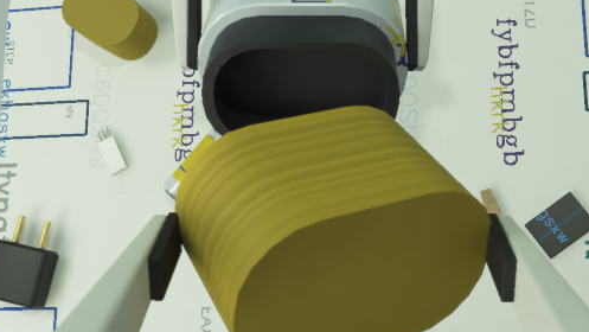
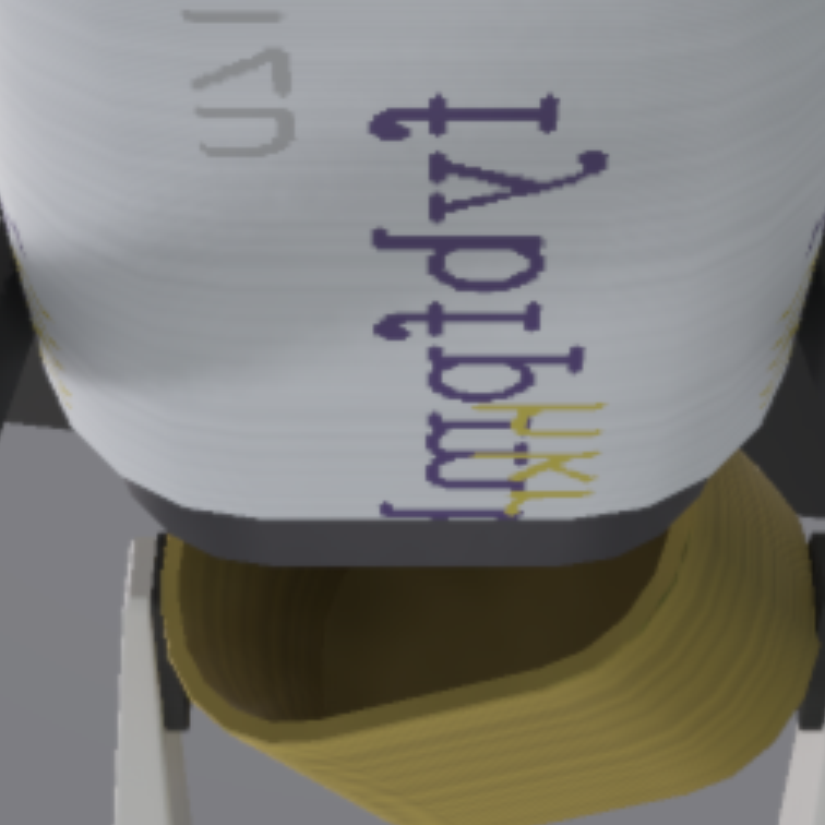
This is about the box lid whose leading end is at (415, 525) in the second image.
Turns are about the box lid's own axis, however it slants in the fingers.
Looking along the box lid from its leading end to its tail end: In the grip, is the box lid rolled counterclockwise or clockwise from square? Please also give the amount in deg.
Counterclockwise, 4°

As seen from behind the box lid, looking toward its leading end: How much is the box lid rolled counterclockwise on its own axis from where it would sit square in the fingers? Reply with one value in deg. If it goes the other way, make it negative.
-4
